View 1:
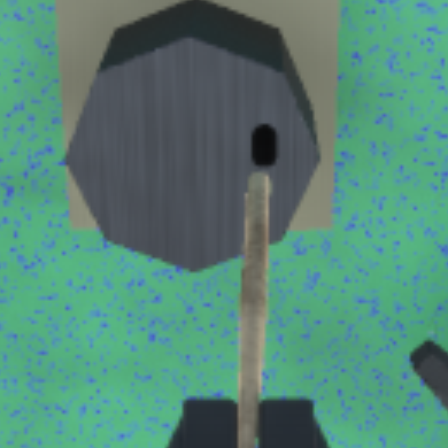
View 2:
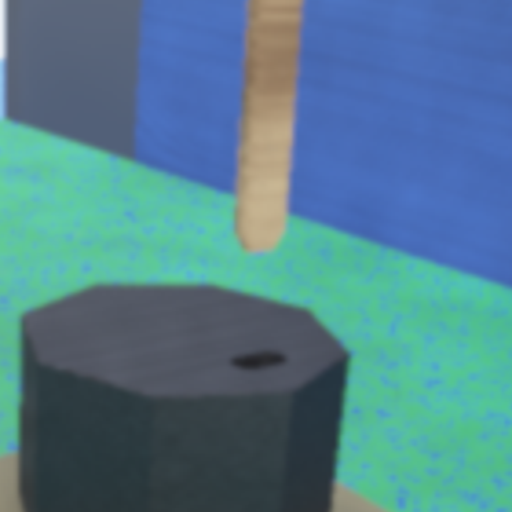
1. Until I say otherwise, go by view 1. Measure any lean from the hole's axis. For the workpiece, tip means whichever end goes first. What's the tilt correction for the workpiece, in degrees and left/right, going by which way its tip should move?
1.6° left
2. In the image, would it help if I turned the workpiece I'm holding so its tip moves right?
No
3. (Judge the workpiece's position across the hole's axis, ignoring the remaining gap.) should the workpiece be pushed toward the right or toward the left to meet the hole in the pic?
toward the right
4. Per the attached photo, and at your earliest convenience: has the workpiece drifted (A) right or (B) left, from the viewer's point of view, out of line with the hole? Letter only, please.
B
